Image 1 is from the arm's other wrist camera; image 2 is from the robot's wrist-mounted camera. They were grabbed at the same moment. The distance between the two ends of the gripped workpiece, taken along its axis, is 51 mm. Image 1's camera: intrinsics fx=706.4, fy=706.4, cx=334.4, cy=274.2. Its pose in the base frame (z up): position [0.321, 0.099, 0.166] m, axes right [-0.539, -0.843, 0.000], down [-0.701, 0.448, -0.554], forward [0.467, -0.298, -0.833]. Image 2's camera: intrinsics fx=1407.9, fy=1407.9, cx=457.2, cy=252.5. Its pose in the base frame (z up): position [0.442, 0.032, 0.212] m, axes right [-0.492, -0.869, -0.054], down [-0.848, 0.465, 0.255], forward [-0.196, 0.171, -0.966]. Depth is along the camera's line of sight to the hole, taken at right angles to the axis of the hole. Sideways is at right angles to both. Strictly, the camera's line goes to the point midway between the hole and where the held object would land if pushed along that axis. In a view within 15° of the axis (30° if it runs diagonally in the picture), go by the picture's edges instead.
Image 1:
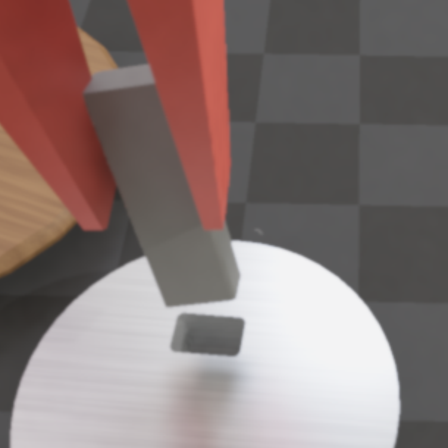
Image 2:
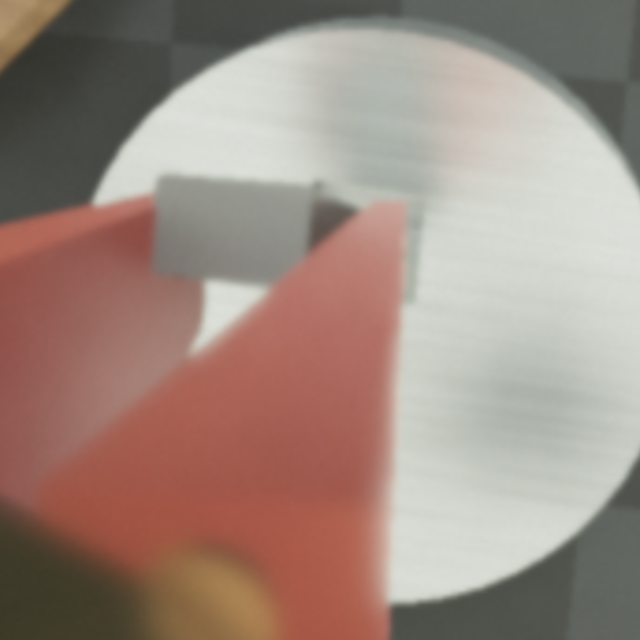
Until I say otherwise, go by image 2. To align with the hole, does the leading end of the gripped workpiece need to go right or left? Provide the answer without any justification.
Left
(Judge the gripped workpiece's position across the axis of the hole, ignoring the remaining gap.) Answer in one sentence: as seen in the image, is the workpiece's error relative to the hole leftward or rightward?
Its error is rightward.
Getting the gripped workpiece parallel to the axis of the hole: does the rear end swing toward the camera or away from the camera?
Away
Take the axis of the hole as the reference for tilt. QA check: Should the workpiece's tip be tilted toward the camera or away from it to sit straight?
The tip should be tilted 14° toward the camera.
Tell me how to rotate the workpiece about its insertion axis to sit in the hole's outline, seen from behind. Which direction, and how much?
Clockwise, 5 degrees
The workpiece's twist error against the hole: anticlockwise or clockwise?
The twist error is anticlockwise.
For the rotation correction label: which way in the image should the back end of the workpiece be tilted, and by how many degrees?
Right, 15°
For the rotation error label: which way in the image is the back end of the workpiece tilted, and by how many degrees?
Left, 15°
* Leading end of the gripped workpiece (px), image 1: [203, 290]
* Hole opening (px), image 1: [208, 334]
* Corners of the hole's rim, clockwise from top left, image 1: [178, 311], [247, 317], [239, 357], [168, 351]
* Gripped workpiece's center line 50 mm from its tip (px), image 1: [132, 83]
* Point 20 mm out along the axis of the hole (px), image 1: [195, 292]
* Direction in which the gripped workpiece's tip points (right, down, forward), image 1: [0.15, 0.78, 0.61]
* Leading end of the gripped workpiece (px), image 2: [359, 263]
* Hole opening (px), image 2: [362, 225]
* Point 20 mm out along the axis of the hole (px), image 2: [345, 259]
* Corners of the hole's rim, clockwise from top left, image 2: [307, 178], [427, 196], [416, 270], [298, 253]
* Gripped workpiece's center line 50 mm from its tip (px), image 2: [232, 229]
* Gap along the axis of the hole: 21.1 mm
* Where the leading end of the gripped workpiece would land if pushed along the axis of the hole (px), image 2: [376, 226]
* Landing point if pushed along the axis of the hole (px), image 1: [216, 334]
